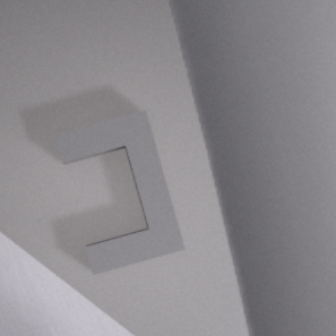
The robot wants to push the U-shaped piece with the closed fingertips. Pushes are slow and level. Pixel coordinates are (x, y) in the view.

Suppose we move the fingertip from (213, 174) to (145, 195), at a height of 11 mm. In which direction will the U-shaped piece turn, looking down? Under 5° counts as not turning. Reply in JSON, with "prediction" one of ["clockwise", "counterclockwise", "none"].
{"prediction": "clockwise"}
